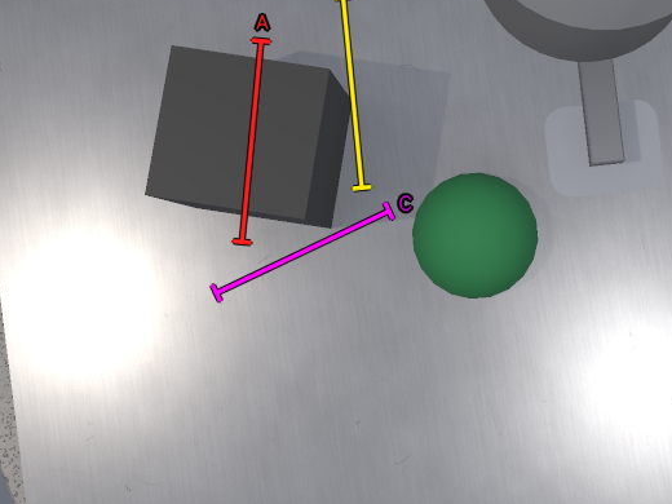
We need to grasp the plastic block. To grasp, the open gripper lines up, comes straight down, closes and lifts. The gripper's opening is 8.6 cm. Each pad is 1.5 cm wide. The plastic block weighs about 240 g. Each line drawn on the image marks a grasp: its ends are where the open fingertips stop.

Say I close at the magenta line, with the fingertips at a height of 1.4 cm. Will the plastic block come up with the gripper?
No
